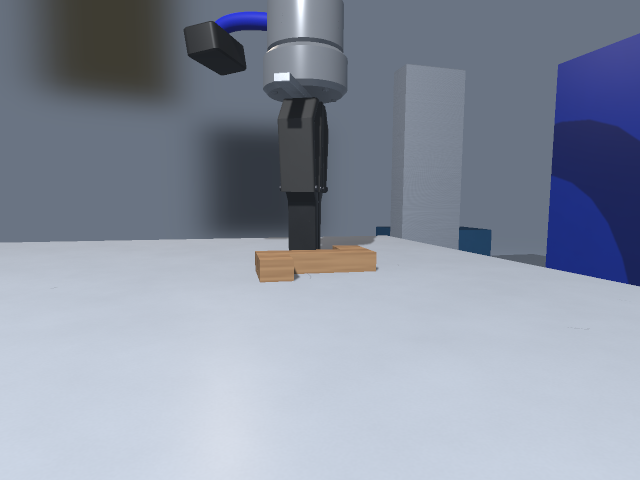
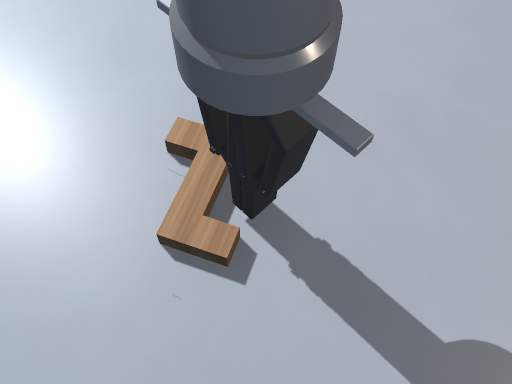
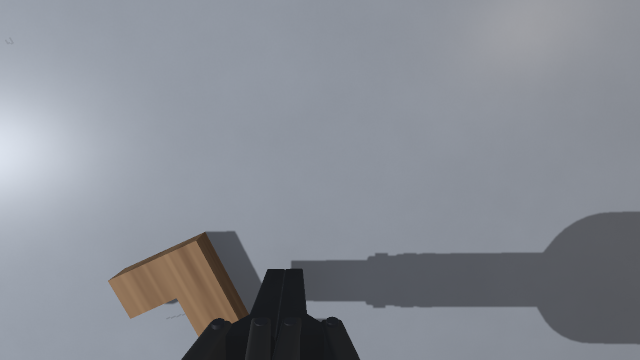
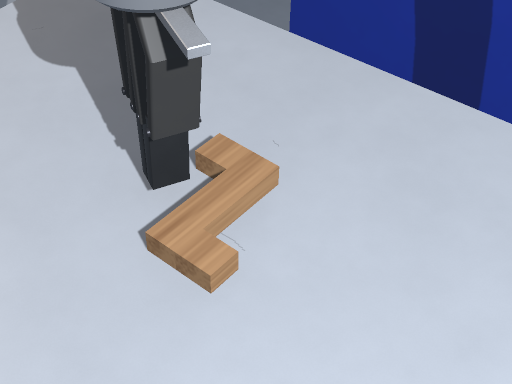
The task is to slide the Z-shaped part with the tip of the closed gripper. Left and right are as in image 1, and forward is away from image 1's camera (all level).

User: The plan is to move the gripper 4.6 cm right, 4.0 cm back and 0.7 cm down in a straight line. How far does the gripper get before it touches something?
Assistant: About 1.8 cm
